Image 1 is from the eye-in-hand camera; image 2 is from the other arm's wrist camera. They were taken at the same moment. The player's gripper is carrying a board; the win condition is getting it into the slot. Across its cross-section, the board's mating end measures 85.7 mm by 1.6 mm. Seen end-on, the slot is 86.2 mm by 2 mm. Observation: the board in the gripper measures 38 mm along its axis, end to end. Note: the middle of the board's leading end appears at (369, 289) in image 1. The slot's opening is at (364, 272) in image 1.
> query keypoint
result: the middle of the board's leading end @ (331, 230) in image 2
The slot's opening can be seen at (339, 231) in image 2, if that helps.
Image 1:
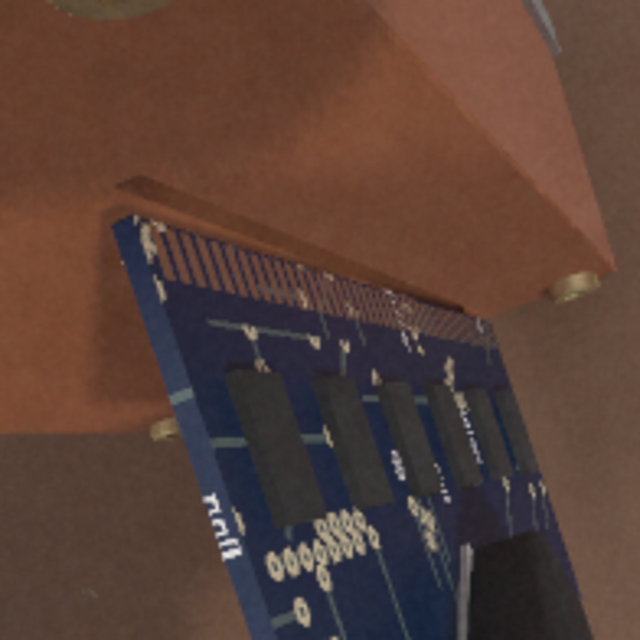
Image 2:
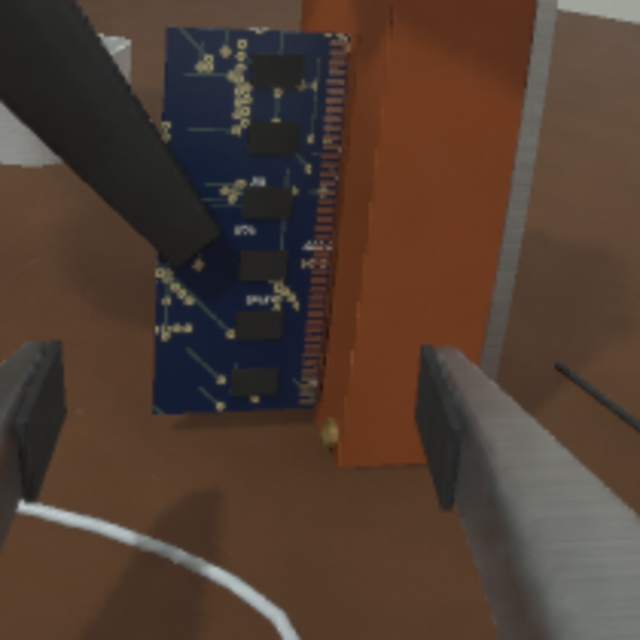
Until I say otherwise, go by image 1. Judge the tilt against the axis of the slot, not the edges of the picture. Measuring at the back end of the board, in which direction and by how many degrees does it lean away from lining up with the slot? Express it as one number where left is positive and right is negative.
-2°
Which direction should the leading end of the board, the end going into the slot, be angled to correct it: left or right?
right
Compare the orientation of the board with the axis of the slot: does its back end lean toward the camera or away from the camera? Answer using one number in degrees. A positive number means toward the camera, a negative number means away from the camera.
0
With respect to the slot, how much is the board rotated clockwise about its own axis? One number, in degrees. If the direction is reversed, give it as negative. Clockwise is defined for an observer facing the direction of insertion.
-1
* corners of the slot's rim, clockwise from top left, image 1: (125, 191), (154, 180), (477, 311), (462, 316)
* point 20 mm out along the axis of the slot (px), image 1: (426, 475)
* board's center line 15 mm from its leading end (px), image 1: (420, 440)
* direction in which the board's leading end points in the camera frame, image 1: [-0.32, -0.95, -0.01]
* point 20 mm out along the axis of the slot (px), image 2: (248, 230)
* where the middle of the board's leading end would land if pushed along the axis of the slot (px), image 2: (339, 230)
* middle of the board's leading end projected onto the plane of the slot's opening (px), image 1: (364, 272)
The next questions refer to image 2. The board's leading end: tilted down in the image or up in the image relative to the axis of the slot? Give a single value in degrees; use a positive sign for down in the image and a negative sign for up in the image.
-1
